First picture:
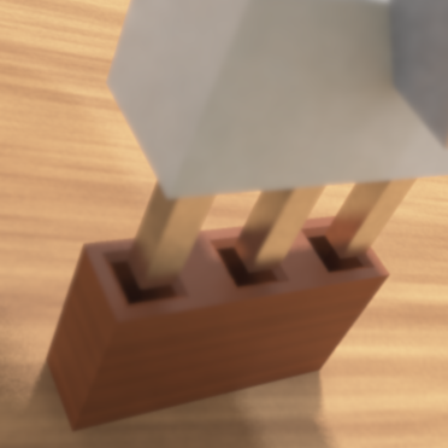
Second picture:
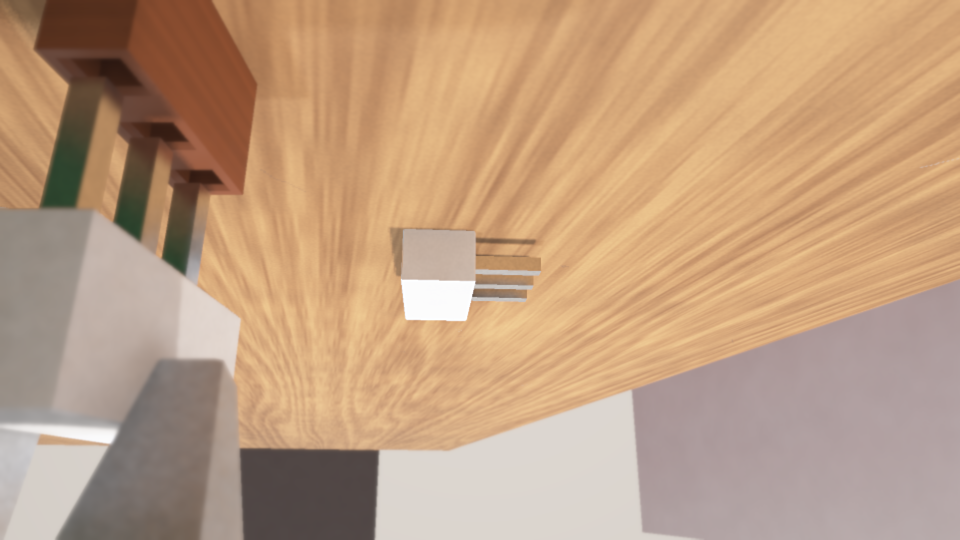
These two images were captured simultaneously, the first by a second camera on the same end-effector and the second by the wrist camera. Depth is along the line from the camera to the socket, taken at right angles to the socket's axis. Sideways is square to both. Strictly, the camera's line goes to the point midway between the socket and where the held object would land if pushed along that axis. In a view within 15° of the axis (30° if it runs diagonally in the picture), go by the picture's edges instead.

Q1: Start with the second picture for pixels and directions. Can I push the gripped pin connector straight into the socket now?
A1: Yes. It's lined up and straight, so guide it straight in.
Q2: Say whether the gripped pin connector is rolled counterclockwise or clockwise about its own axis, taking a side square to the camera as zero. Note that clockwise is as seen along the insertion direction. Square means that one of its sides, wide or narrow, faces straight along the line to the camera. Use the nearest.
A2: Counterclockwise
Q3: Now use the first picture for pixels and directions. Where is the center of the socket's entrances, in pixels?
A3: (249, 260)
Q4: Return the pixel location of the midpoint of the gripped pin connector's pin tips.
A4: (255, 256)
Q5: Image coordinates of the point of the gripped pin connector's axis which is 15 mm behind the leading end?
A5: (315, 148)
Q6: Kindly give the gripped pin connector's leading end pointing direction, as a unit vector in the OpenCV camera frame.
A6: [-0.36, 0.68, 0.64]
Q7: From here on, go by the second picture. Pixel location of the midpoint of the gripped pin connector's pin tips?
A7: (152, 145)
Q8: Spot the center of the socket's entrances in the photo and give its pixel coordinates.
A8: (158, 136)
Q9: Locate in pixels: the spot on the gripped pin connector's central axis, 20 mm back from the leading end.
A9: (122, 302)
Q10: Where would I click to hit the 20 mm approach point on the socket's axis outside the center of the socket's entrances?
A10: (130, 291)
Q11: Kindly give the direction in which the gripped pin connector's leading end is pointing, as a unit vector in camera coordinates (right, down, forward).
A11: [0.00, -0.94, 0.33]
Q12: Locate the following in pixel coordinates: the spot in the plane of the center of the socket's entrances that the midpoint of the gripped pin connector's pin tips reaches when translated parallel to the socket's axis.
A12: (153, 136)
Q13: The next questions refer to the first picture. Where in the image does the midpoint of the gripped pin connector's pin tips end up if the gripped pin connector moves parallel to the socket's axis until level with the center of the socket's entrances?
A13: (251, 264)
